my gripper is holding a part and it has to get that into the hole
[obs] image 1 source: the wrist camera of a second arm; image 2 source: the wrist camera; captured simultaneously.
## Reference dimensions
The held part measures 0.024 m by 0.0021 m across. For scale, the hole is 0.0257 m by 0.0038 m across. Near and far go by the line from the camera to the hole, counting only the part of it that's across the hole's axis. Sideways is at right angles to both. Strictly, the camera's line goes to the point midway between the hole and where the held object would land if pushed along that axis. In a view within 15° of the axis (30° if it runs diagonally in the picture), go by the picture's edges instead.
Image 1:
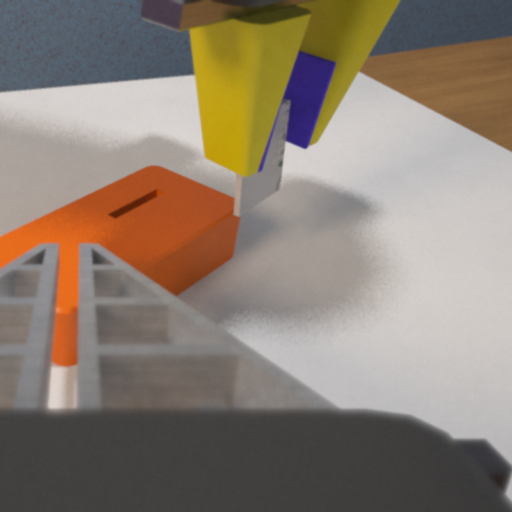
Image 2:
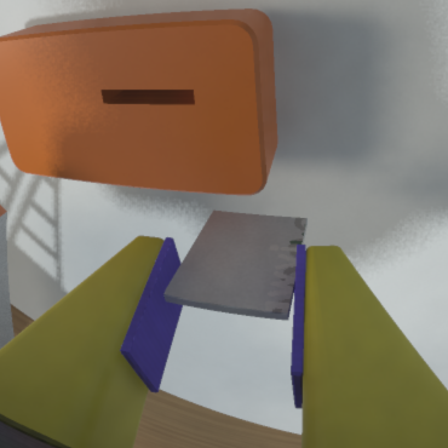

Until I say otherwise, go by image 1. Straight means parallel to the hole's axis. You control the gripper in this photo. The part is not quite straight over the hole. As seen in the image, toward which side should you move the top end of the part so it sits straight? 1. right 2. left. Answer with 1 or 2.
1

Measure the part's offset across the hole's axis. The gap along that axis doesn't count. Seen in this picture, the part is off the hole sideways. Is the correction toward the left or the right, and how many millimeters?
Toward the left, 40.3 mm

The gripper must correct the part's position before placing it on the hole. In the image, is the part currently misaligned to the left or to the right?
To the right

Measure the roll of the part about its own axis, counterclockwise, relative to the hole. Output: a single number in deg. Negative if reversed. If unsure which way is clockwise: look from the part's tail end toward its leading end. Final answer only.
-0.7
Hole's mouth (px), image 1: (137, 203)
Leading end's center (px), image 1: (257, 202)
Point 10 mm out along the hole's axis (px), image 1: (138, 177)
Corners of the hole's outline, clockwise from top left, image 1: (107, 214), (157, 188), (165, 192), (115, 218)
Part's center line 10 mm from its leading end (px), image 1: (259, 175)
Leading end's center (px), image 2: (259, 217)
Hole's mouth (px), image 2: (145, 96)
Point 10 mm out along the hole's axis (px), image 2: (125, 112)
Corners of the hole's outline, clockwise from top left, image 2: (100, 89), (193, 89), (195, 104), (103, 103)
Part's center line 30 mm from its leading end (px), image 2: (225, 302)
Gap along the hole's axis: 2.7 mm
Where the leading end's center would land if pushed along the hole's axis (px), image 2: (261, 211)
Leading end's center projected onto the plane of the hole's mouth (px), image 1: (256, 208)

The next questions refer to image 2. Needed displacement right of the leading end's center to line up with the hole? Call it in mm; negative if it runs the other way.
-39.4

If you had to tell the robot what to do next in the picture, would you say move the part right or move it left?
I'd say move it left.
